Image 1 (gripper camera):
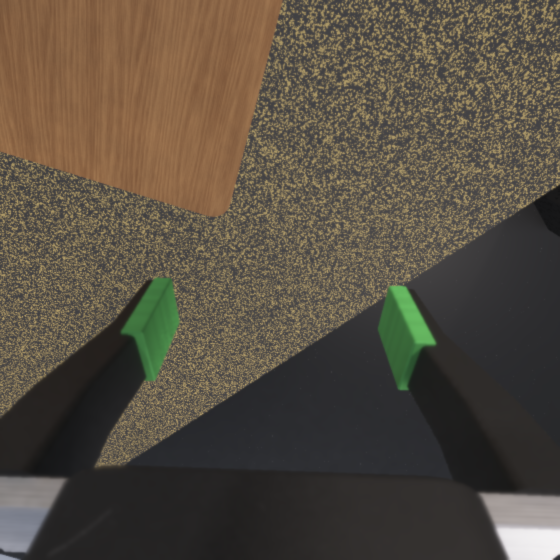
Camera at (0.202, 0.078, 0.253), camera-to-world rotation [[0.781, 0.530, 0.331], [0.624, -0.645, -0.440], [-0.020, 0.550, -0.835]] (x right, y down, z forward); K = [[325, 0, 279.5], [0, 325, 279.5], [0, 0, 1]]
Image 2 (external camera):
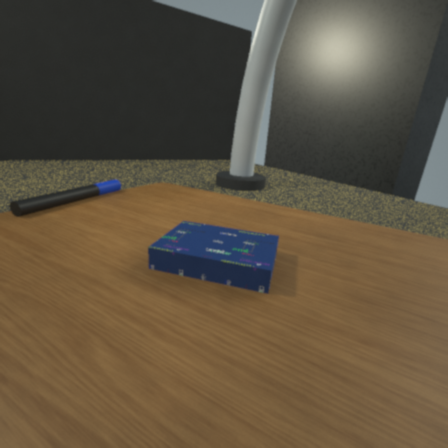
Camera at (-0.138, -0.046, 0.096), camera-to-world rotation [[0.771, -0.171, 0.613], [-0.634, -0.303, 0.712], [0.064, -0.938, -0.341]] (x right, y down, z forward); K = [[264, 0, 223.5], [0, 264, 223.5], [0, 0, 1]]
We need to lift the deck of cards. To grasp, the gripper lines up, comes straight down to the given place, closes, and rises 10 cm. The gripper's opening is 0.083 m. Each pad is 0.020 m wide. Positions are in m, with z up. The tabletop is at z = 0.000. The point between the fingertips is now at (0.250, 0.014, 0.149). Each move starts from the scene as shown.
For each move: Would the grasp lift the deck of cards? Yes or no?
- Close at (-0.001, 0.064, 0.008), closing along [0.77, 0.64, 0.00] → Yes
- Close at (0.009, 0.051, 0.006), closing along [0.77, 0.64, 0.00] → No
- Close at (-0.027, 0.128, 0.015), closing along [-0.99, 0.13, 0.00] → No
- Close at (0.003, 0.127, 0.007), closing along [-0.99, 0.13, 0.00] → No
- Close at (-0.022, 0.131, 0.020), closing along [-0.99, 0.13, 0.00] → No
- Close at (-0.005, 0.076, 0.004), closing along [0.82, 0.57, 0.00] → Yes
